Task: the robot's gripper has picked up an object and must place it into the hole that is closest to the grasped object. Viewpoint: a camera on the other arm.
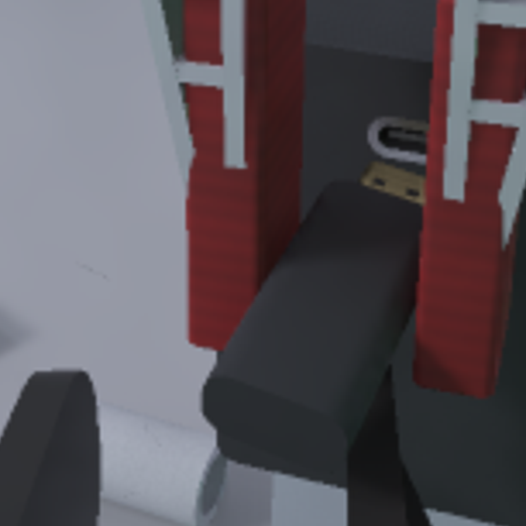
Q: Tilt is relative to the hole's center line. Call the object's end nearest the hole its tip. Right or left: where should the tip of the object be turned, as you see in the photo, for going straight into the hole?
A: left
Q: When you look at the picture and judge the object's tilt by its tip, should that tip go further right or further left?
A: The tip should go further left.
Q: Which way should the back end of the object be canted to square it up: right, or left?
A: It should be canted right.
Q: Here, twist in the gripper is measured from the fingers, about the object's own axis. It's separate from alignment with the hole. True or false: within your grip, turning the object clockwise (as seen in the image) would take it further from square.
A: True
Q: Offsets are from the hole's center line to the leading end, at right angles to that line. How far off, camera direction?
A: 1.2 mm too far from the camera.
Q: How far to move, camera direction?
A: 1.2 mm toward the camera.
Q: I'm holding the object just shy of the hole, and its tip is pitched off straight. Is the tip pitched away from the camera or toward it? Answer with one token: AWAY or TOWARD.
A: TOWARD
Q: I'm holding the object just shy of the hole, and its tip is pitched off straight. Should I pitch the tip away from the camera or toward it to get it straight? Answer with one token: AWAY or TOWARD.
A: AWAY
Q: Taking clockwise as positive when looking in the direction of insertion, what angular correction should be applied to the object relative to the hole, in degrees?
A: -6°
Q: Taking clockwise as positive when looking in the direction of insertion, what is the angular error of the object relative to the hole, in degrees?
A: 6°
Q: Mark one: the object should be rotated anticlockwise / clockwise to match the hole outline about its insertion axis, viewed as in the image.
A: anticlockwise
